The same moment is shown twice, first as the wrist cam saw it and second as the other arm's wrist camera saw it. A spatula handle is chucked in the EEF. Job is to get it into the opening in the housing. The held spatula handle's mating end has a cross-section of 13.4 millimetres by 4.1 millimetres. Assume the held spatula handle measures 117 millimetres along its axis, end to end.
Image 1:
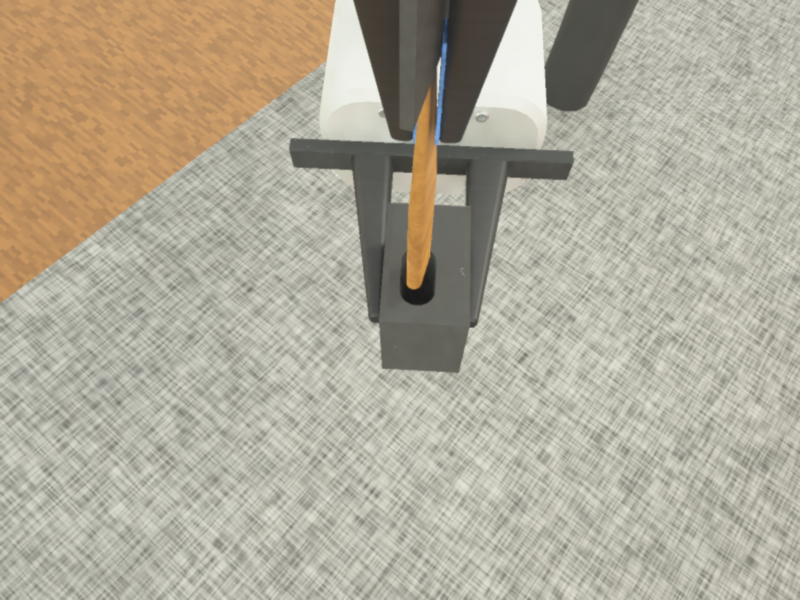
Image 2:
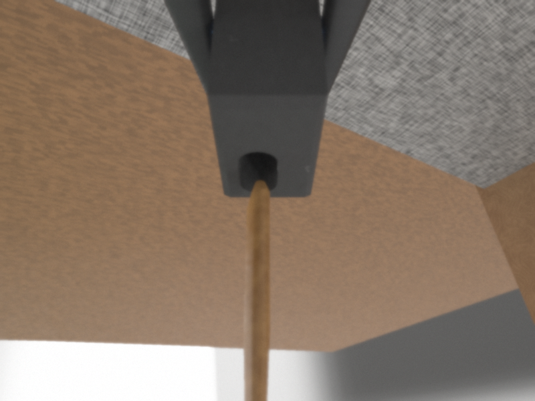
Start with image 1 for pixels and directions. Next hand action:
Twist the spatula handle 13.2° anticlockwise, as seen from its tail end. Then push it straight in.

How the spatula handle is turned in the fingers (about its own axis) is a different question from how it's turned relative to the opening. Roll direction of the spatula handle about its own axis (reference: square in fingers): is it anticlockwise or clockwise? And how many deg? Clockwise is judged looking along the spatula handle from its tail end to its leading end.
clockwise, 12.8°
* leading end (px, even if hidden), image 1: (418, 275)
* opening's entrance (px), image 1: (418, 275)
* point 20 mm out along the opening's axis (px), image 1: (420, 238)
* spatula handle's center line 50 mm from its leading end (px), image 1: (424, 165)
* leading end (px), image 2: (258, 188)
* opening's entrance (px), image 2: (258, 173)
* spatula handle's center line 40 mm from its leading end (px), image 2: (256, 343)
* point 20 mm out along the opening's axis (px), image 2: (257, 242)
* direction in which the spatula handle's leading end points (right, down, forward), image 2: [0.00, -0.88, 0.48]
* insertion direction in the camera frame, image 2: [0.00, -0.87, 0.50]
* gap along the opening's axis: 3.4 mm
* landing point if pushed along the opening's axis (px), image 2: (258, 177)
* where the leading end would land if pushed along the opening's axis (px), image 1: (417, 281)

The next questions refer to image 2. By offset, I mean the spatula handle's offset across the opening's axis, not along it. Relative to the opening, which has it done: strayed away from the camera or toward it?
away

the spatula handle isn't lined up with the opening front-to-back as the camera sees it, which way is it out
back, away from the camera
